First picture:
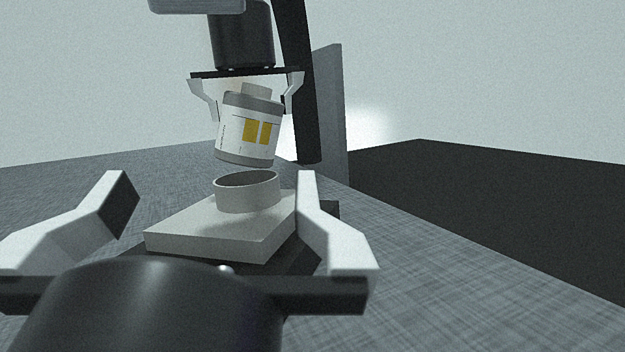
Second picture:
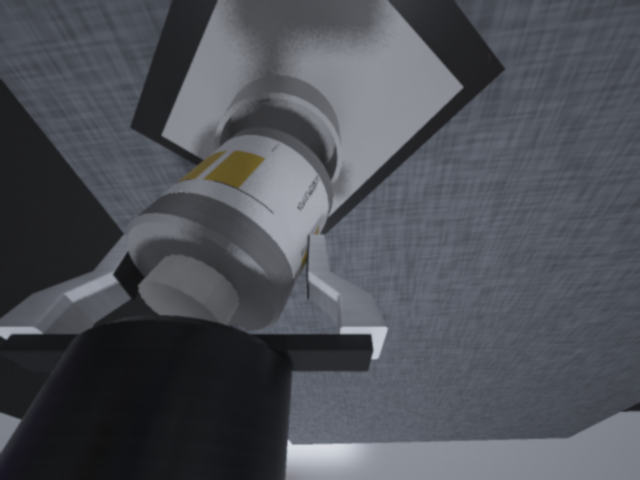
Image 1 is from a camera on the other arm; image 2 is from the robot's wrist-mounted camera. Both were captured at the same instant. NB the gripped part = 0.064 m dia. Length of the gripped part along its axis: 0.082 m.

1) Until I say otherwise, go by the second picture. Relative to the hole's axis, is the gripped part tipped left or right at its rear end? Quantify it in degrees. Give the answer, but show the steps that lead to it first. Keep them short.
Leading end at (277, 184)
50 mm back along its center line: (228, 248)
If it were straight, that would be at (264, 253)
The difference has a component of 37.1 px left
At about 2.46 px/mm, that's 37.1 / 2.46 = 15.1 mm
Its rear end leans asin(15.1 / 50) = 18° that way, so its leading end points right
Answer: left, 18°
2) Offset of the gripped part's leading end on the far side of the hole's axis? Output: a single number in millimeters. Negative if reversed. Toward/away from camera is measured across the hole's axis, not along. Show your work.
The second picture: leading end at (277, 184), hole at (279, 159)
The first picture: leading end at (243, 161), hole at (246, 177)
Let g be the gap along the axis, d the offset away from the second picture's camera, and s the offset to the right in the second picture
s ≈ 1.4 mm
In the second picture it looks 13.1 mm out along the axis: 0.5 g + 0.87 d - 0.01 s = 13.1
In the first picture it looks 17.5 mm out along the axis: 0.97 g + 0.23 d + 0.04 s = 17.5
Solving: g = 16.7 mm, d = 5.5 mm
Answer: +5.5
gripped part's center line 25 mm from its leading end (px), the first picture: (247, 139)
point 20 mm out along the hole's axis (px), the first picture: (243, 159)
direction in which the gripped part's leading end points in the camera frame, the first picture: [-0.22, 0.96, 0.15]
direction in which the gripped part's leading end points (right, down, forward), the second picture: [0.31, -0.66, 0.68]
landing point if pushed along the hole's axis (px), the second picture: (280, 168)
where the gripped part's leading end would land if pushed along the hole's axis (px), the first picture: (245, 176)
